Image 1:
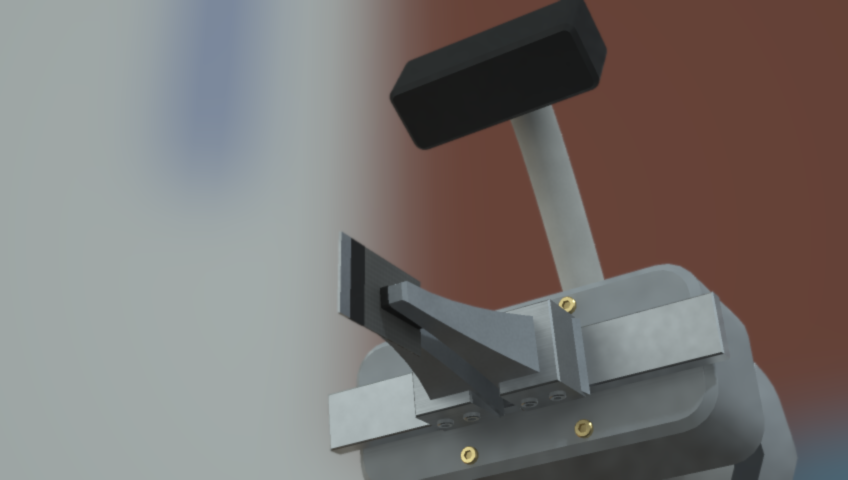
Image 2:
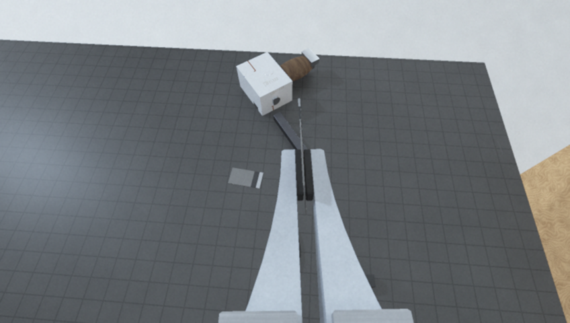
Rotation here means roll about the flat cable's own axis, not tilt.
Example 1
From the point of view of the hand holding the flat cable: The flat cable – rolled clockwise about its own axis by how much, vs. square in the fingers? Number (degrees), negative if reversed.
-5
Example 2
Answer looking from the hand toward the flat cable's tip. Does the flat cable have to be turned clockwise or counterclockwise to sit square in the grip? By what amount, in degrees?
5° clockwise
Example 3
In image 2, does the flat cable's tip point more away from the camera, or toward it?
away
